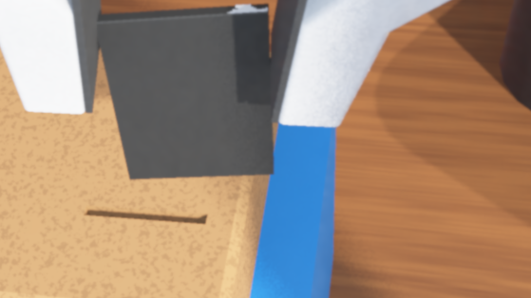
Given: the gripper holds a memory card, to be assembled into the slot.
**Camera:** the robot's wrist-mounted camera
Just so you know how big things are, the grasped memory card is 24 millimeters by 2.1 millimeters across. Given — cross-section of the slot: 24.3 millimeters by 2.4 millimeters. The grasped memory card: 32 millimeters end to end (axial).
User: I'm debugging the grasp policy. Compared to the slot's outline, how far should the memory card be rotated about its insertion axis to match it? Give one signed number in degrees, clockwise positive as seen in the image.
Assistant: 8.1°
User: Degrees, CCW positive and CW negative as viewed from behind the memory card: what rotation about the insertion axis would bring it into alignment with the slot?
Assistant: -8.1°
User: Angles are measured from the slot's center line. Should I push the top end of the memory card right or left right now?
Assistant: Left
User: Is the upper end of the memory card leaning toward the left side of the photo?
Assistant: No
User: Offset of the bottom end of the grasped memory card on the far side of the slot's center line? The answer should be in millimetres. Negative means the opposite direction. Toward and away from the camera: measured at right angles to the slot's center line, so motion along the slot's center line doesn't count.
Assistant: -10.1
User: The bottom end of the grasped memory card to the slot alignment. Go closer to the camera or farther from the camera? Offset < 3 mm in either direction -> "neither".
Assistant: farther
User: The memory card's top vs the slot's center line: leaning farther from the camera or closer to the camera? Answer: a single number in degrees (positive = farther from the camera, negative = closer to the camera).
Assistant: 4.5
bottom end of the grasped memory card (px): (201, 173)
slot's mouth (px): (144, 214)
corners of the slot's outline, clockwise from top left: (86, 205), (207, 214), (205, 224), (83, 215)
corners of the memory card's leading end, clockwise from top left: (130, 171), (274, 166), (274, 175), (129, 180)
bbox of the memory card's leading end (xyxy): [129, 166, 274, 180]
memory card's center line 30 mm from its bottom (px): (182, 24)
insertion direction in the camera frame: [0.16, 0.55, 0.82]
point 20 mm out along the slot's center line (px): (125, 147)
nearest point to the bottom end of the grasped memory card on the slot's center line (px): (124, 145)
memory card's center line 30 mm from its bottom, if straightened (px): (176, 37)
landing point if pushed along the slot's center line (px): (213, 242)
